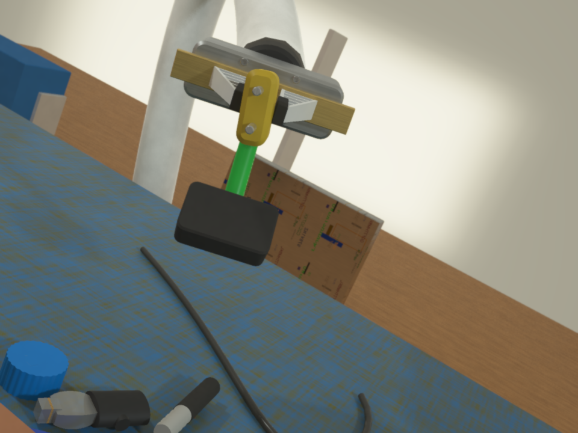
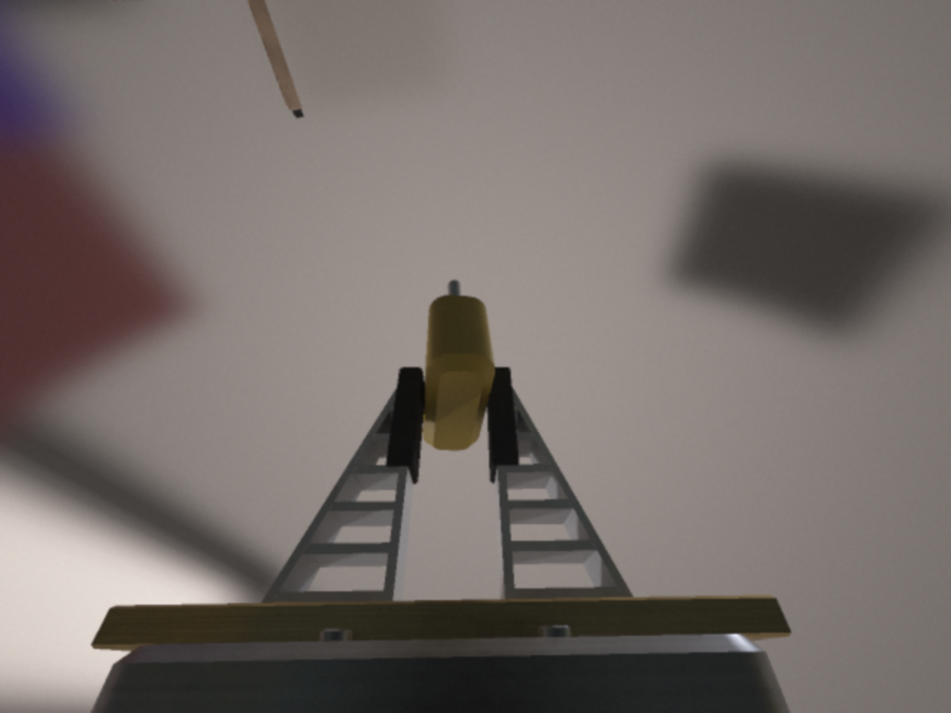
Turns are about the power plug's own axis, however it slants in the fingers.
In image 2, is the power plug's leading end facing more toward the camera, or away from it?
away
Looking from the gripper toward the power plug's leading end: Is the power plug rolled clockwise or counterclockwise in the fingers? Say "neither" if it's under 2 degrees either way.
clockwise
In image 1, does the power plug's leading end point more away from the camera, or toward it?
toward
